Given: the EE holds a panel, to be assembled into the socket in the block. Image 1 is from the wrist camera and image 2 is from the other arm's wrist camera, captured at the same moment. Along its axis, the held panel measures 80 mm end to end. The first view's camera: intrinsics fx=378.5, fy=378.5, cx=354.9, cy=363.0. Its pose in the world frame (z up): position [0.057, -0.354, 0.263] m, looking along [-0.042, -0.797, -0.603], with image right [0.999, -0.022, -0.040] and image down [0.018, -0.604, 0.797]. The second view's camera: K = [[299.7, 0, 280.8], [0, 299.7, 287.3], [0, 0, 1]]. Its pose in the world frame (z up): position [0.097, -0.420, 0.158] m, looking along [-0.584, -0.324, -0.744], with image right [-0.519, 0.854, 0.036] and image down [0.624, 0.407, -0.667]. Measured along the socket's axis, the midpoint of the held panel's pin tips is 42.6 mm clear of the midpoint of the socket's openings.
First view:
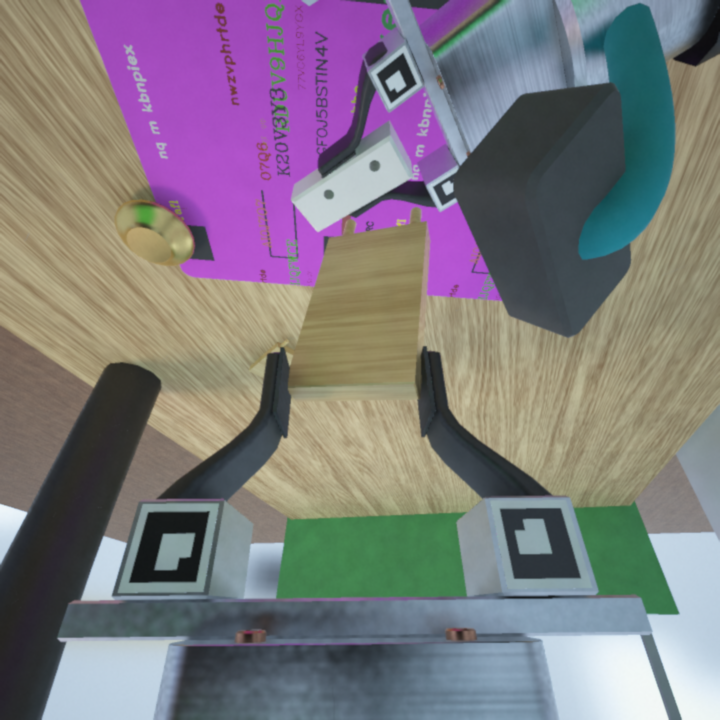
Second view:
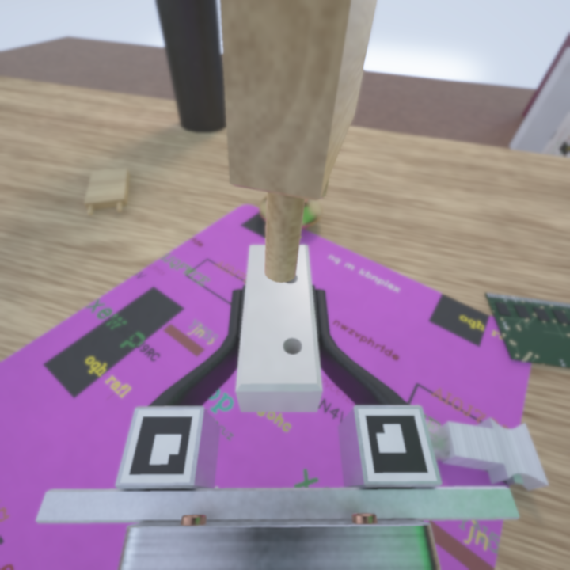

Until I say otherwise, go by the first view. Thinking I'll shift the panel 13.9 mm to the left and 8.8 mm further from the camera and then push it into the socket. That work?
Not yet. Tilt the panel's rear end 7° to the right, pivoting on its leading end. Twist it 16° anticlockwise, as seen from its rear end. Then make that move, and push it straight in.
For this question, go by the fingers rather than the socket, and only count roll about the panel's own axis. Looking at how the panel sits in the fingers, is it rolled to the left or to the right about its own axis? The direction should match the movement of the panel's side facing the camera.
Left
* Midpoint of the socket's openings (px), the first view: [351, 180]
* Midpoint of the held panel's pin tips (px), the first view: [382, 217]
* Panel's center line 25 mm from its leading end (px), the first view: [375, 259]
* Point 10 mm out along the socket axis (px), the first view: [350, 192]
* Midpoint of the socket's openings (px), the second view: [291, 308]
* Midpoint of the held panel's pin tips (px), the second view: [301, 228]
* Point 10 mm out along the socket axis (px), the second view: [292, 286]
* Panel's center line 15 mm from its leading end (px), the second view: [313, 127]
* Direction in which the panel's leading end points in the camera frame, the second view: [-0.06, 0.75, 0.66]
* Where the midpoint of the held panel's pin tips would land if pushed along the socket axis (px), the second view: [292, 356]
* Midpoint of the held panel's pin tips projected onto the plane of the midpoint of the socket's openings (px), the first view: [381, 162]
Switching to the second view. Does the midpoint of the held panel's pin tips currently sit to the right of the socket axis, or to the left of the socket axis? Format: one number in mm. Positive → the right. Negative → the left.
1.2
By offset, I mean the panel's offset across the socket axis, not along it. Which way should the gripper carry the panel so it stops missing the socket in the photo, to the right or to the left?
It should carry it to the left.
